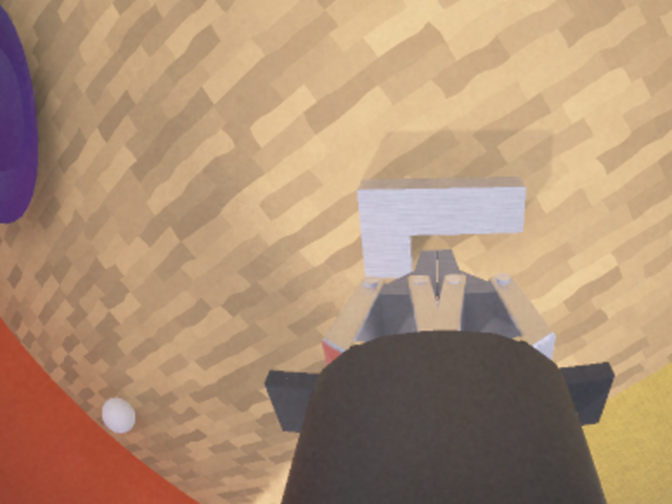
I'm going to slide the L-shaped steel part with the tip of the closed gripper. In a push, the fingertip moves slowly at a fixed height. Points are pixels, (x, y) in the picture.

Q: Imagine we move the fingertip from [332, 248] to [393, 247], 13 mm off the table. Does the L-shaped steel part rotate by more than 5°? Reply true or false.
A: true
